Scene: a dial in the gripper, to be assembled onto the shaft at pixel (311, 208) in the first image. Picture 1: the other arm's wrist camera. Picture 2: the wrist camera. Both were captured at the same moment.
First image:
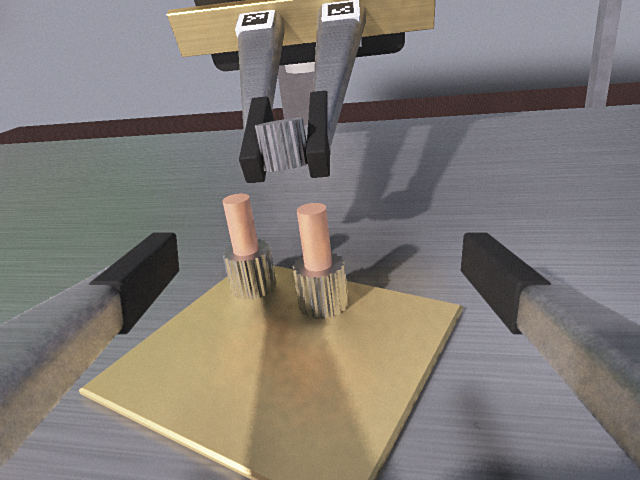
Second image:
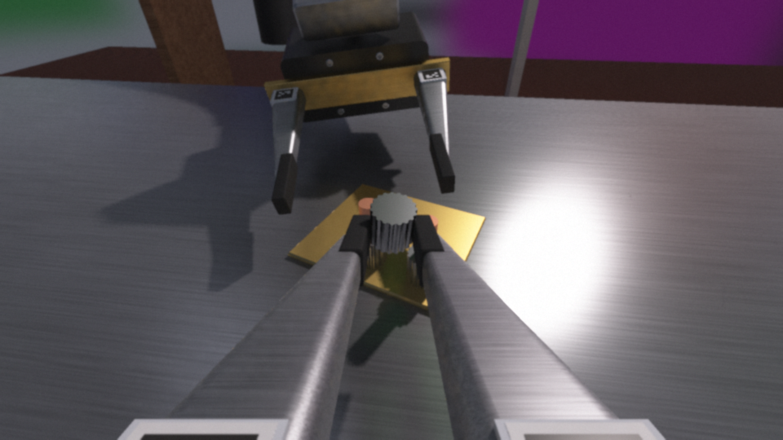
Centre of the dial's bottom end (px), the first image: x=287, y=166
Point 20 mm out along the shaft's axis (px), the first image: x=302, y=141
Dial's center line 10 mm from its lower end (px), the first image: x=281, y=136
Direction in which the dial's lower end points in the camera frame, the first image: [0.16, 0.94, 0.31]
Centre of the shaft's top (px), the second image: x=368, y=203
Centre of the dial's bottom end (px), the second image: x=391, y=236
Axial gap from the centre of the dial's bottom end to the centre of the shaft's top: 4.4 mm
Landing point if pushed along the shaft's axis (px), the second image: x=391, y=245
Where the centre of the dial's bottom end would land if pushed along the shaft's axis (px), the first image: x=288, y=178
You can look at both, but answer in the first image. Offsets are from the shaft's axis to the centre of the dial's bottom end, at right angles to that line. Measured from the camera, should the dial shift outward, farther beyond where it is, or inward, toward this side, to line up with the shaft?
Inward
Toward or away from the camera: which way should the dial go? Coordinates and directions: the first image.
Toward the camera
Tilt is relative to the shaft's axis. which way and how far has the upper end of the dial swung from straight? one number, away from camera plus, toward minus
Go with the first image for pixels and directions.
+8.8°
